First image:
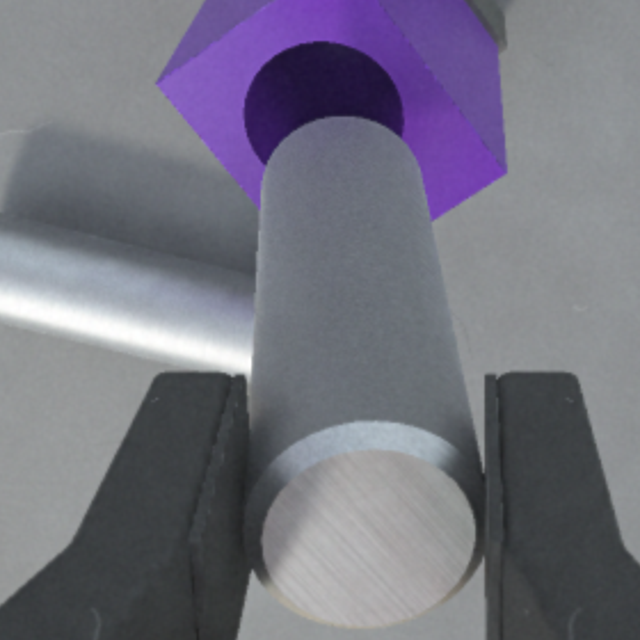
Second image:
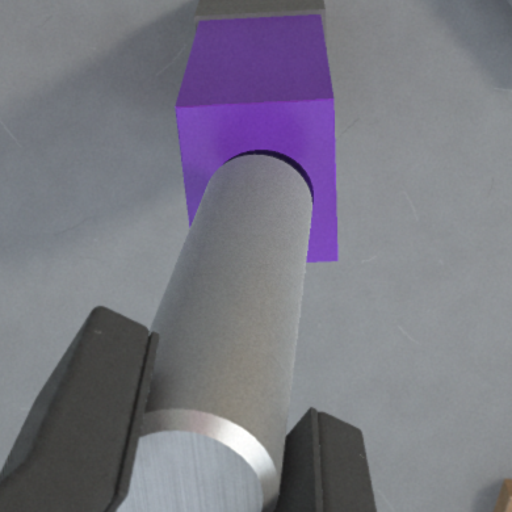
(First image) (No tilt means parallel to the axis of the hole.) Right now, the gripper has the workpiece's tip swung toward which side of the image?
Left
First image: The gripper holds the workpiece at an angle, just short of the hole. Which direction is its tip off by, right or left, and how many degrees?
Left, 5.8 degrees
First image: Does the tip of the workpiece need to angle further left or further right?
Further right
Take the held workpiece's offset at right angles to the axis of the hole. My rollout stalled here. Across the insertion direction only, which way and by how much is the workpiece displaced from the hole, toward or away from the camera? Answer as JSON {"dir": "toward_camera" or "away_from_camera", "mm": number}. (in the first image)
{"dir": "away_from_camera", "mm": 4.9}
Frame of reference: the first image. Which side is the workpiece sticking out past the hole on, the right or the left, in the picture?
right
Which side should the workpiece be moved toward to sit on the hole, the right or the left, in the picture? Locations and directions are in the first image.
left
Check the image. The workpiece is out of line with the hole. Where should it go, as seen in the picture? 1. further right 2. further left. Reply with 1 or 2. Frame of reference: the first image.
2
